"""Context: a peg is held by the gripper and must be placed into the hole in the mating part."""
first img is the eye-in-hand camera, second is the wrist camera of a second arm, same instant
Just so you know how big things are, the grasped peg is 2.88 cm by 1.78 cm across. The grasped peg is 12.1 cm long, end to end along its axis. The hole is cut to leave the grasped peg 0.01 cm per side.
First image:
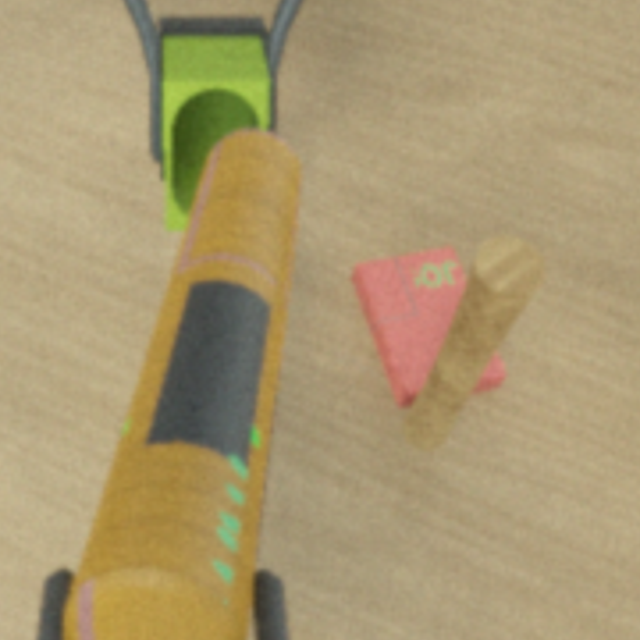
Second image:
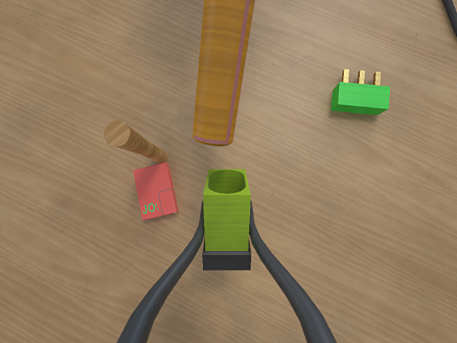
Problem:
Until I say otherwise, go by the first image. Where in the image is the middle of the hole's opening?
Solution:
(215, 159)

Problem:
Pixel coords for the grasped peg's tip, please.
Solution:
(251, 202)

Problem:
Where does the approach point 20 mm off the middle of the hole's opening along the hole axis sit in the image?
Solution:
(218, 199)

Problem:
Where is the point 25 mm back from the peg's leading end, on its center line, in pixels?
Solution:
(239, 261)

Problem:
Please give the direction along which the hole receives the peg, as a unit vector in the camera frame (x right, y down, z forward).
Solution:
[0.00, -0.58, 0.81]

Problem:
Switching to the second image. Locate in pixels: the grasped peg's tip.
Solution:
(213, 138)

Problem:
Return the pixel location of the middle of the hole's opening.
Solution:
(226, 180)

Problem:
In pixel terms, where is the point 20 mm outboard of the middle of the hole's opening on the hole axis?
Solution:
(226, 140)

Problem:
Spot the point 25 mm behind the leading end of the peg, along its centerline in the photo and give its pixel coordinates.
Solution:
(220, 79)

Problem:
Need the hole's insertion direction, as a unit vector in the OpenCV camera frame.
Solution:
[0.00, 0.92, 0.38]

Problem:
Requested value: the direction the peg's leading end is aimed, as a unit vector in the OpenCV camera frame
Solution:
[-0.14, 0.91, 0.38]

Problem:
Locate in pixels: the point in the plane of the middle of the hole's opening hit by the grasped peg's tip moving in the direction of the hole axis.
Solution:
(214, 180)

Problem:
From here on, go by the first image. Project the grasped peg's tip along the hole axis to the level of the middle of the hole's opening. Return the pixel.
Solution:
(245, 159)

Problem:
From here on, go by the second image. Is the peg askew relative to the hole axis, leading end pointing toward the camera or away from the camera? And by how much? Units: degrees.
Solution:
0°

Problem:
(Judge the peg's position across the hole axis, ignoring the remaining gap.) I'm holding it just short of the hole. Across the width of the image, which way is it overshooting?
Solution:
To the left.

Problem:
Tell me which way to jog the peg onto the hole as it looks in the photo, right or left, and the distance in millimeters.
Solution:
Right, 6.2 millimeters

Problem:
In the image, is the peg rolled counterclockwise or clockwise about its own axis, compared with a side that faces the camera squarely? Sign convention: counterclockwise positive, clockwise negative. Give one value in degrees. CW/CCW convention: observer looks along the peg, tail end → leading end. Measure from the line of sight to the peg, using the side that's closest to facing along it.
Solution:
-3

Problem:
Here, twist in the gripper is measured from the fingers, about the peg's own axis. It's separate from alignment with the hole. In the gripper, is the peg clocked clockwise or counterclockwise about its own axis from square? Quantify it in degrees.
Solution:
0°

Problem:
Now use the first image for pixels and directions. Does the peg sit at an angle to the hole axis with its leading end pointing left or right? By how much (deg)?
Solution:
8° right
